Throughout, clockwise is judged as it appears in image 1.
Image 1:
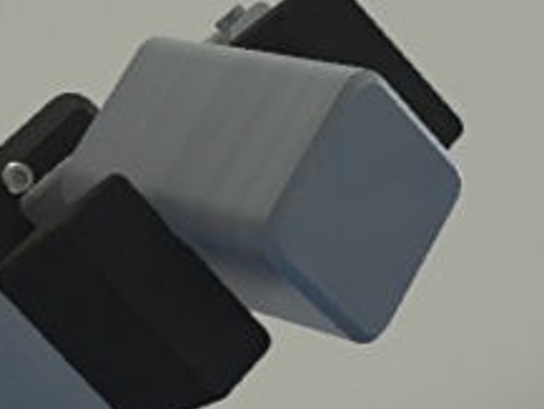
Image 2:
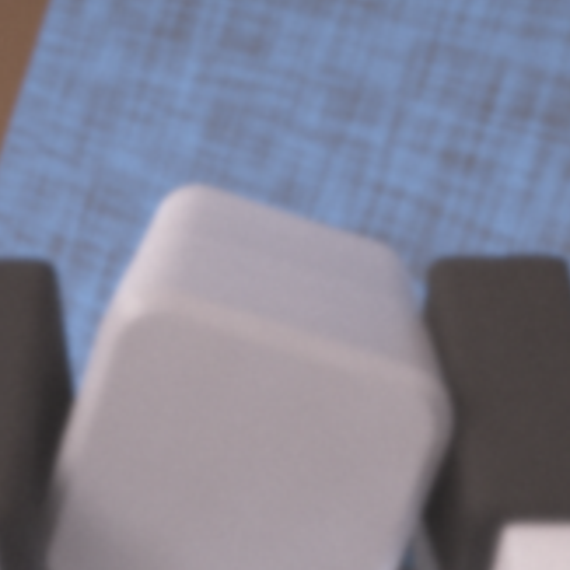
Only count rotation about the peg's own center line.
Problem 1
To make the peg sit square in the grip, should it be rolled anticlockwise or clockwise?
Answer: Clockwise
